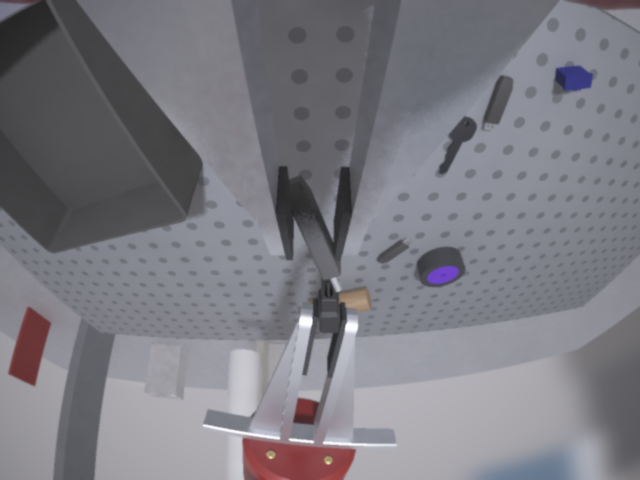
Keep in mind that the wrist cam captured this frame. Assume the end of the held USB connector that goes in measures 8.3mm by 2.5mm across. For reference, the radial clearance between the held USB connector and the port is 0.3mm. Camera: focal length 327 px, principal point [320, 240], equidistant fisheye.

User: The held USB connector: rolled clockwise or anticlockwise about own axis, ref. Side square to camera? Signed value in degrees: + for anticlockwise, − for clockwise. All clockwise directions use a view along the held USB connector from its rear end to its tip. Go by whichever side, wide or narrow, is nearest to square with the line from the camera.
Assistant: -13

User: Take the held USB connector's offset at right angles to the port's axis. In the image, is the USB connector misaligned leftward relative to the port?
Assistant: No

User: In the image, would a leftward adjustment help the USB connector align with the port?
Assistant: Yes

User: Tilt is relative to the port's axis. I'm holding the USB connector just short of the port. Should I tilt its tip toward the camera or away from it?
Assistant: Away from the camera.

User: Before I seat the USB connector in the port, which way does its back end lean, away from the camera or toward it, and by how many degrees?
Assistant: Away from the camera, by 18 degrees.

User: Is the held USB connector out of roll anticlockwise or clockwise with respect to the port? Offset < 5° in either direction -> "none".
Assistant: none

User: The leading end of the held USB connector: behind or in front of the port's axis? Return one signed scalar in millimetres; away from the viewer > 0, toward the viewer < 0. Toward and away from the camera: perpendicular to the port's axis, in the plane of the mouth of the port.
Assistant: -1

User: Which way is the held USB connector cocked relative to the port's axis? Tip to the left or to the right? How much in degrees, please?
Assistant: 20° right
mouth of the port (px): [328, 288]
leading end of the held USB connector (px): [338, 285]
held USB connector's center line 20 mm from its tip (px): [319, 240]
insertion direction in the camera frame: [0.03, 0.71, 0.70]
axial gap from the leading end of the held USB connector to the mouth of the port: 3 mm
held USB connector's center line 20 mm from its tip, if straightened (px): [339, 248]
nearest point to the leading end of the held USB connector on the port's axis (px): [328, 282]
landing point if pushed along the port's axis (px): [338, 291]
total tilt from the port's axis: 27°
